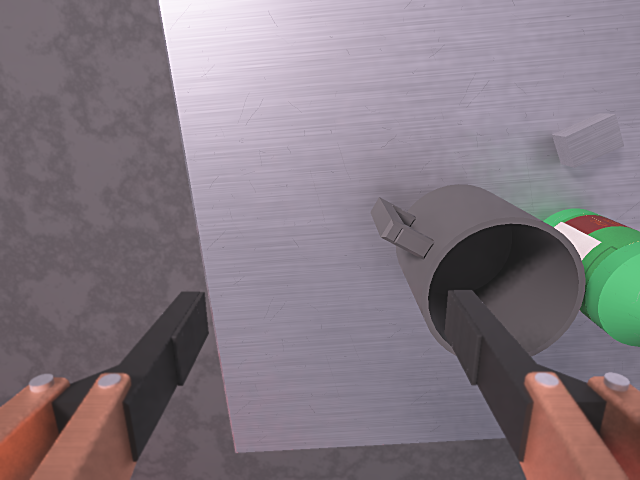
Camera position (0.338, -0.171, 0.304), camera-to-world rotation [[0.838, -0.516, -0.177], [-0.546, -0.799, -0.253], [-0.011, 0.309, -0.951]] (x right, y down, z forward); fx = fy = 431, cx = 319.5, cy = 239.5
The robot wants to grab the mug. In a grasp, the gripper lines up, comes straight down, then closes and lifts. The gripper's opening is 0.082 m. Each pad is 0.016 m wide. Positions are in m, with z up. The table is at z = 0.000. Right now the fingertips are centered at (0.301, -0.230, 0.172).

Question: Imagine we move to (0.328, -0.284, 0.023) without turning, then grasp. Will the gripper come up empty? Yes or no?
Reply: No
